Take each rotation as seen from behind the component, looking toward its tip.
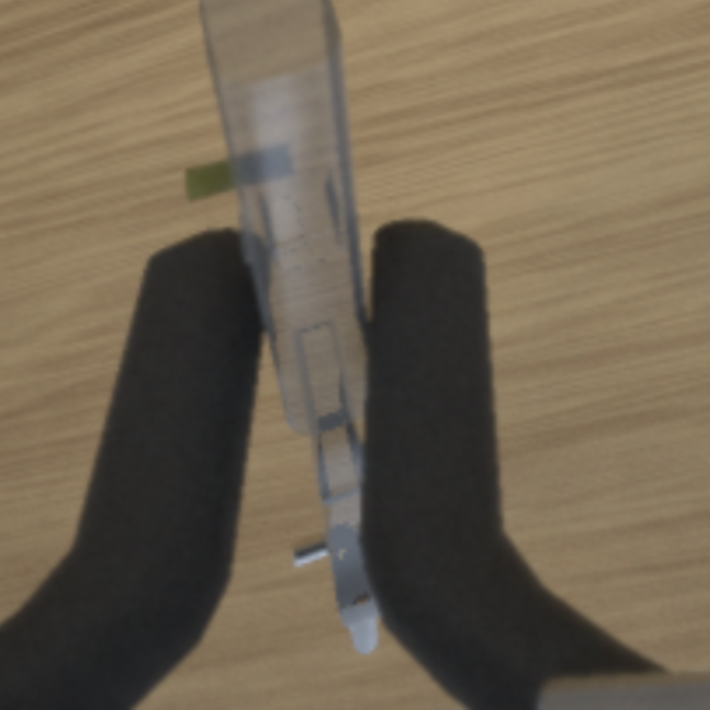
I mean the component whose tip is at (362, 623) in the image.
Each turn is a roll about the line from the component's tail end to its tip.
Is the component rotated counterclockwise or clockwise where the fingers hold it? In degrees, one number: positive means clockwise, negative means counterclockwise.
-16.2
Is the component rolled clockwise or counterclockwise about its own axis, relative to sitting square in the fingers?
counterclockwise
